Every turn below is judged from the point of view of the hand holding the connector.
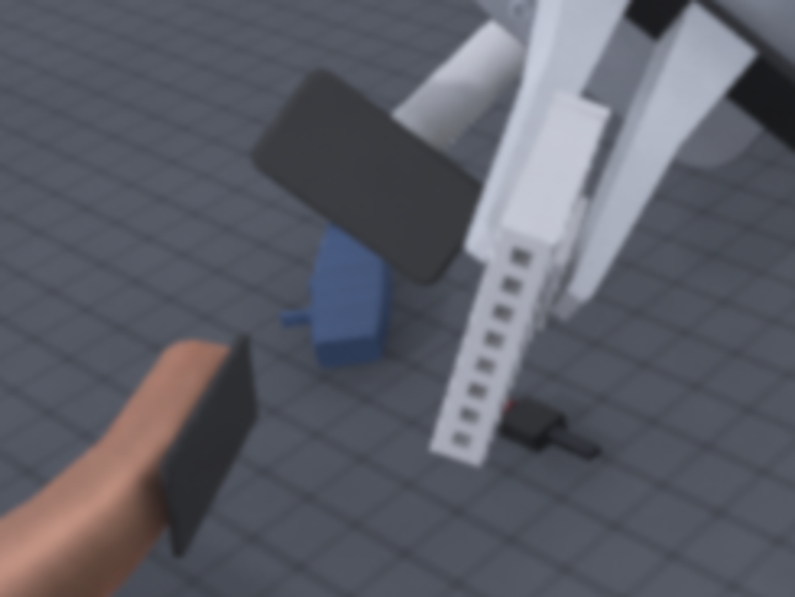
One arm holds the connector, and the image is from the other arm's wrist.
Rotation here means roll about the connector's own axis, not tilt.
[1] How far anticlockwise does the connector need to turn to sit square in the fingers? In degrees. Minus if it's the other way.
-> 19
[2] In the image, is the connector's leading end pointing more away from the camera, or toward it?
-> Toward
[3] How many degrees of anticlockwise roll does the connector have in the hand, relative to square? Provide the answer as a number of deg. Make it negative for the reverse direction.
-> -19
